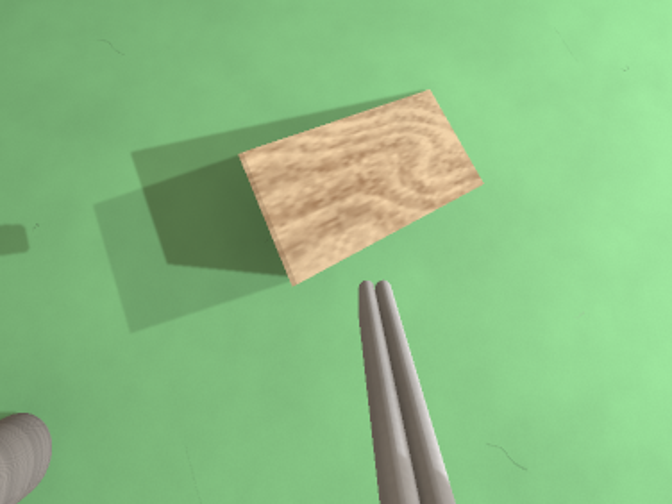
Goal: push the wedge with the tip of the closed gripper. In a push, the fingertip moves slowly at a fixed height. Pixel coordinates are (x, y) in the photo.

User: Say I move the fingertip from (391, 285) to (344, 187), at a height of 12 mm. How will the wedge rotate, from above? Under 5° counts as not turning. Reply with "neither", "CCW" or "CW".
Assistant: neither
